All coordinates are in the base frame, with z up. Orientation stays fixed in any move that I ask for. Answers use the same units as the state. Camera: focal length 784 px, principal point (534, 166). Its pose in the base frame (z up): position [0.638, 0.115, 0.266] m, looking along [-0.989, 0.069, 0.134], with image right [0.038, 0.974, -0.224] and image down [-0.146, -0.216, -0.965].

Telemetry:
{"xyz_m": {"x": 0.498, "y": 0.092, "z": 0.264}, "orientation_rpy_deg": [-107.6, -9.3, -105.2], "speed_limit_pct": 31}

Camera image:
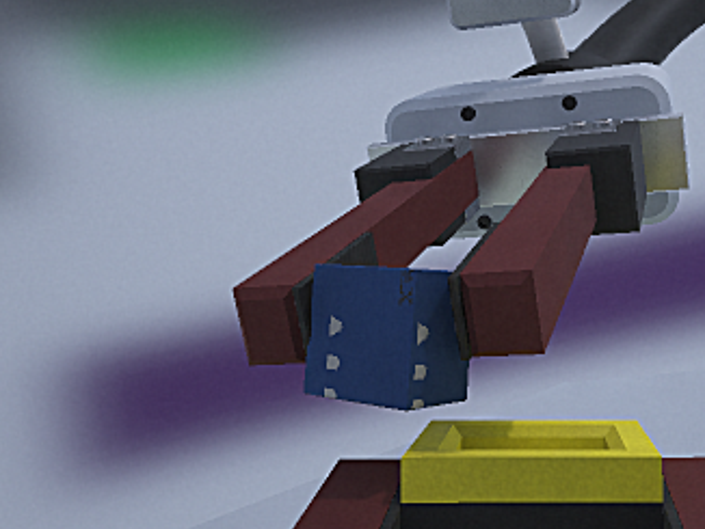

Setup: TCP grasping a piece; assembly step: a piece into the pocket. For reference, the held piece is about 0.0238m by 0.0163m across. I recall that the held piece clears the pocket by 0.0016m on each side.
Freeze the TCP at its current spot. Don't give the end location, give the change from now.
{"x": 0.000, "y": 0.000, "z": 0.000}
